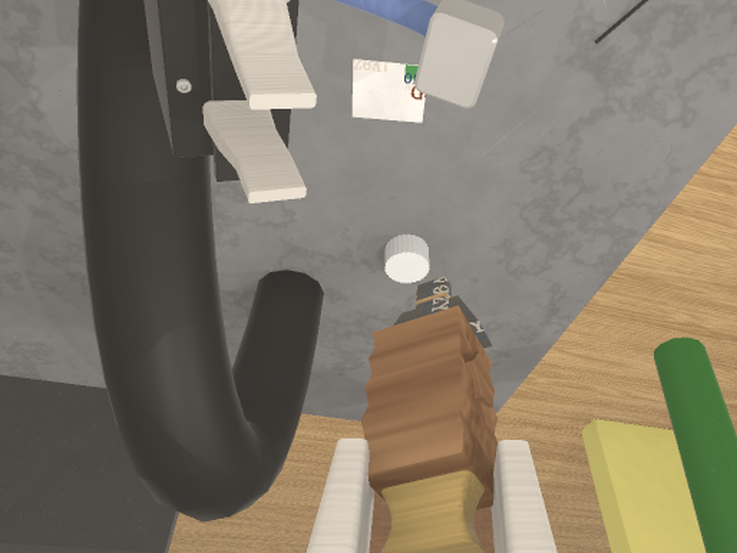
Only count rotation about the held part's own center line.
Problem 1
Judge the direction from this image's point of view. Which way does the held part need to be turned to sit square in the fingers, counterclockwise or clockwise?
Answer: clockwise
